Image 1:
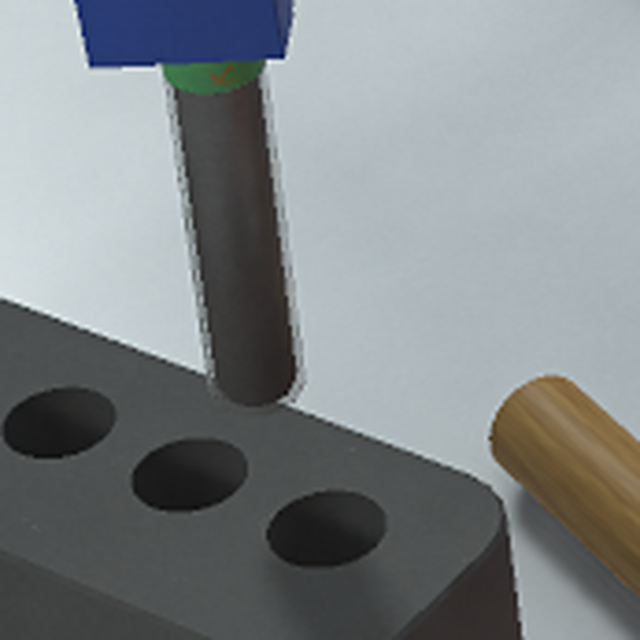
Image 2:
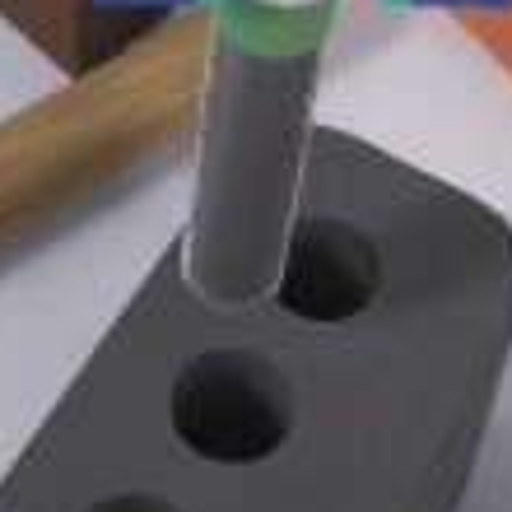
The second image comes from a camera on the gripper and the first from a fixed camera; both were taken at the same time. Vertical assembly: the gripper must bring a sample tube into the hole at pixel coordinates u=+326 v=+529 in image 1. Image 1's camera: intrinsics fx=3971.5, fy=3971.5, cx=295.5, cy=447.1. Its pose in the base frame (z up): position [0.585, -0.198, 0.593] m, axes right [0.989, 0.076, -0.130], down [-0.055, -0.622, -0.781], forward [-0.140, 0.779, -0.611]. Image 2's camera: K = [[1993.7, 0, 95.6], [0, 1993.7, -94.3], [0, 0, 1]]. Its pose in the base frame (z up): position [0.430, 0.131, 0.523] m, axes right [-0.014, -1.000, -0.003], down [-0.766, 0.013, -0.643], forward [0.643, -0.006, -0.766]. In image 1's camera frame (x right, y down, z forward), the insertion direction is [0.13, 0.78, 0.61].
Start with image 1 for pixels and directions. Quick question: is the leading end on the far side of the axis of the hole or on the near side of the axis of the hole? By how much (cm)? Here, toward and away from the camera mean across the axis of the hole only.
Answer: 1.10 cm to the far side
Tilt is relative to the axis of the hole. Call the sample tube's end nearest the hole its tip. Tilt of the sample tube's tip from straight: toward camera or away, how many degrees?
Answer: Away, 3°
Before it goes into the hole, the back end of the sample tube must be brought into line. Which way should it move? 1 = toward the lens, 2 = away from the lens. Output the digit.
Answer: 2
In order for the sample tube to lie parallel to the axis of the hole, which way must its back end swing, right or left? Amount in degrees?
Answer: 2° left
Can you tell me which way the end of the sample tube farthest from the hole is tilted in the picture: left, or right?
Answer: Right
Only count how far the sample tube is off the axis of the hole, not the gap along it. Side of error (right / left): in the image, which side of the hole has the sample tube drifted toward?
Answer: Left
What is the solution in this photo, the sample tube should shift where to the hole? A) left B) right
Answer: B
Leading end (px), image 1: [257, 388]
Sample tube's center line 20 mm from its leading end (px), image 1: [236, 231]
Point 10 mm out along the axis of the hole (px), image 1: [314, 451]
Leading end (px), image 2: [231, 273]
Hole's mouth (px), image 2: [321, 267]
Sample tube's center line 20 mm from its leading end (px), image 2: [250, 152]
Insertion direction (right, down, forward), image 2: [0.00, 0.64, 0.77]
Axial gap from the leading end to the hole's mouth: 1.05 cm
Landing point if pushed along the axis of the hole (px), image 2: [226, 325]
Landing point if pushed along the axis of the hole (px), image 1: [271, 469]
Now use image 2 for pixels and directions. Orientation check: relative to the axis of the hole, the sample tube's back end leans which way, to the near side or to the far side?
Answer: Far side
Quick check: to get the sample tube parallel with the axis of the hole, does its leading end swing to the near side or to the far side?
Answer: Far side
